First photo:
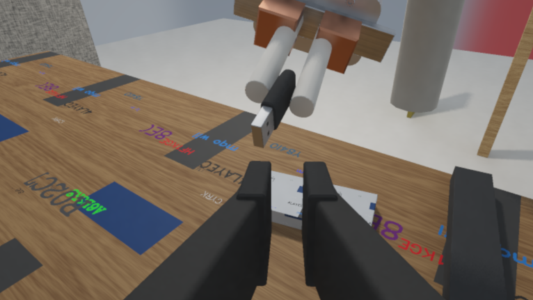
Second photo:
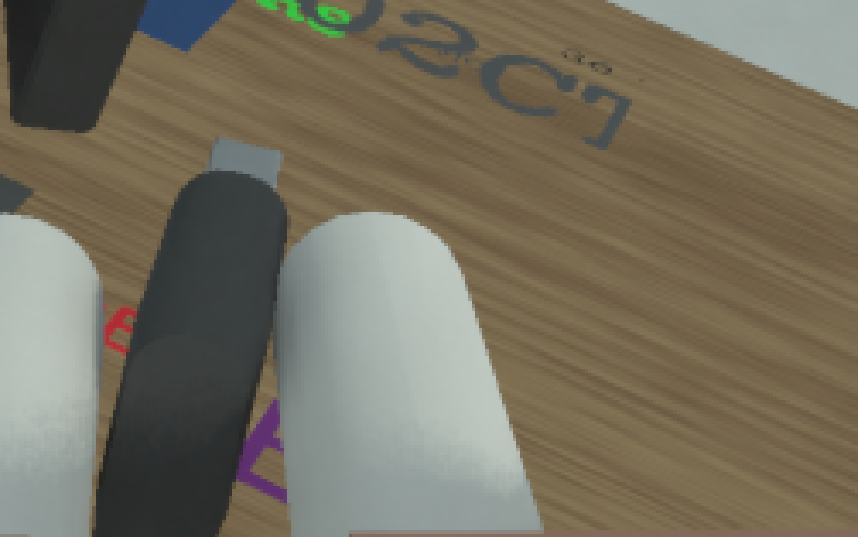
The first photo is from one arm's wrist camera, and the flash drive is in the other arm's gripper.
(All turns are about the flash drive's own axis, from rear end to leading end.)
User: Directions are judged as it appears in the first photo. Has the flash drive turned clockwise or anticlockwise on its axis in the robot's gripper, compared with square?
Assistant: anticlockwise

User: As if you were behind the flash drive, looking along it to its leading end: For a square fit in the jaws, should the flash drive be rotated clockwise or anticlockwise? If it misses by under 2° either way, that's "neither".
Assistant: anticlockwise

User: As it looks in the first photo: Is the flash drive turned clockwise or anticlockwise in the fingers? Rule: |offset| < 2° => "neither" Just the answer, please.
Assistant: anticlockwise

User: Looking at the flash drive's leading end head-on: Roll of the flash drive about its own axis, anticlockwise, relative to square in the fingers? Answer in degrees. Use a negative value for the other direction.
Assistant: +13
